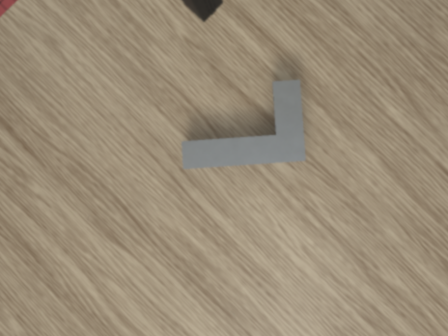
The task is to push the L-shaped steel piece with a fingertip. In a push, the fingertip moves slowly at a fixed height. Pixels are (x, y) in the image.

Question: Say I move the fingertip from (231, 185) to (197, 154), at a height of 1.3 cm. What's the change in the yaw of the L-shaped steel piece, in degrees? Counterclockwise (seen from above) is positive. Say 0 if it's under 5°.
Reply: -14
